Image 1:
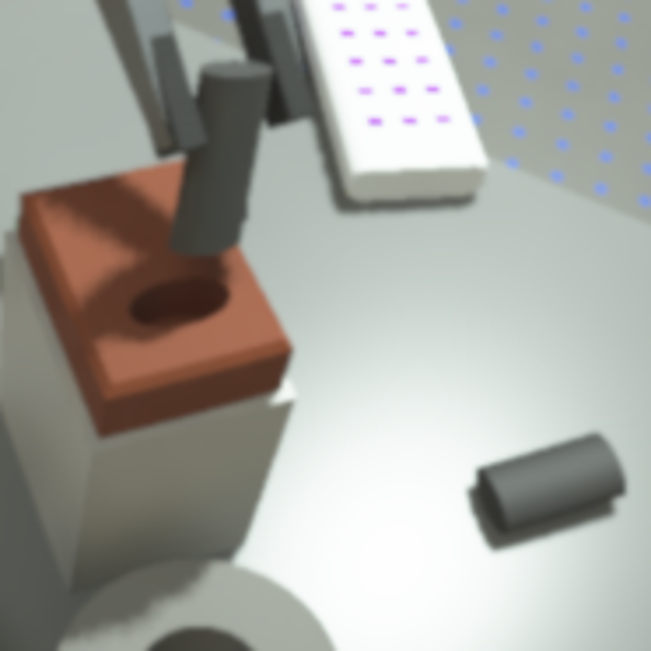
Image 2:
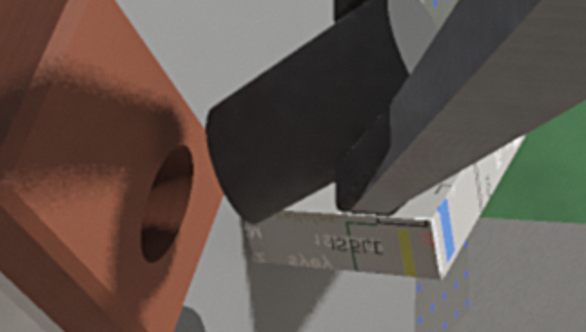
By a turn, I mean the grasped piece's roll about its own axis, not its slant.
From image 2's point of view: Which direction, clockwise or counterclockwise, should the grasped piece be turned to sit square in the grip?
clockwise
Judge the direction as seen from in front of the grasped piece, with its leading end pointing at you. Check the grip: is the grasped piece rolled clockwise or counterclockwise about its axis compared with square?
clockwise
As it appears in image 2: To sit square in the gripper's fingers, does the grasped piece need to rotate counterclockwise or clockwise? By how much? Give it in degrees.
clockwise, 14°
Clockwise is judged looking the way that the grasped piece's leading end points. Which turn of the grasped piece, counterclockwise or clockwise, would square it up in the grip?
clockwise
